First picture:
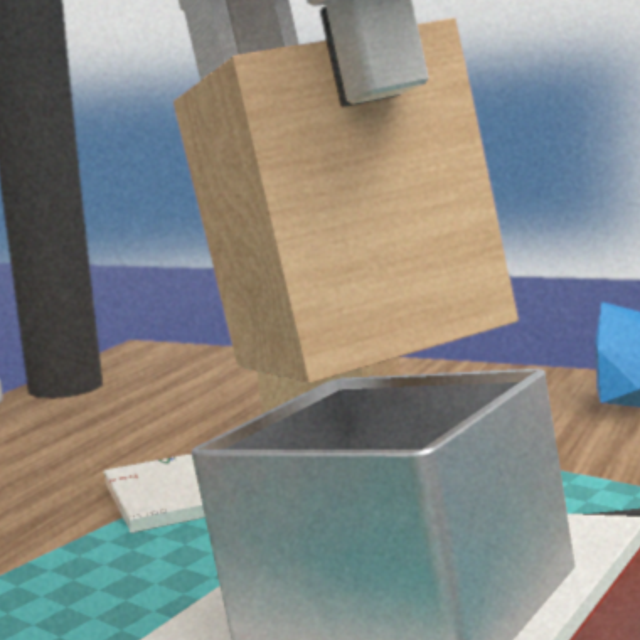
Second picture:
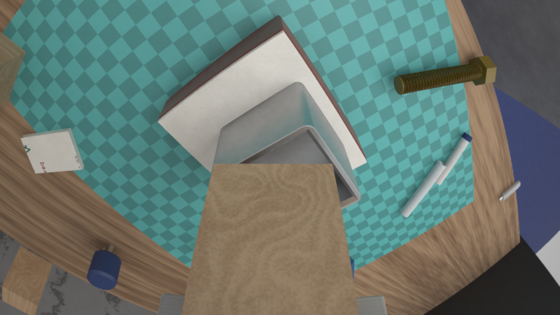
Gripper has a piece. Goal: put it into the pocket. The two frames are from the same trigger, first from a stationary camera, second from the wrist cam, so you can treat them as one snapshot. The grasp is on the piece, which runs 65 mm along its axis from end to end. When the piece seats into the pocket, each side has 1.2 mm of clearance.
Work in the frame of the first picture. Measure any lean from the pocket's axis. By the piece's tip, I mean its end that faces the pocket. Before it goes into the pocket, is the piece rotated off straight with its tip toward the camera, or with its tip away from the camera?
It's rotated with its tip toward the camera.
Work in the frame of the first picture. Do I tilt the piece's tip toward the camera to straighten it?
No.
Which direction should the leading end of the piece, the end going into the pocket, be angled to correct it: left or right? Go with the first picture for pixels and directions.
left
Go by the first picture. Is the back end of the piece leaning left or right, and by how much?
Left, 2°
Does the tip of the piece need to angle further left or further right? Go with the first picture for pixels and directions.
Further left
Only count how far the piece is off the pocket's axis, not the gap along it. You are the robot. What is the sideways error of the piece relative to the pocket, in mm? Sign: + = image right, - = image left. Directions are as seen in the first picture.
+2.1 mm
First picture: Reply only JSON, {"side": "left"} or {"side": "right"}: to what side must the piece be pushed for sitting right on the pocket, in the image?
{"side": "left"}
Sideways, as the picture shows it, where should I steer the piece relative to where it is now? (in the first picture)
Further left
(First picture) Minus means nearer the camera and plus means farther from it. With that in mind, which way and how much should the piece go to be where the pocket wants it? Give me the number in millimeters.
-9.6 mm
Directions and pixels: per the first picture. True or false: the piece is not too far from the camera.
False
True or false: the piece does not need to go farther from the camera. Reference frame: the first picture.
True
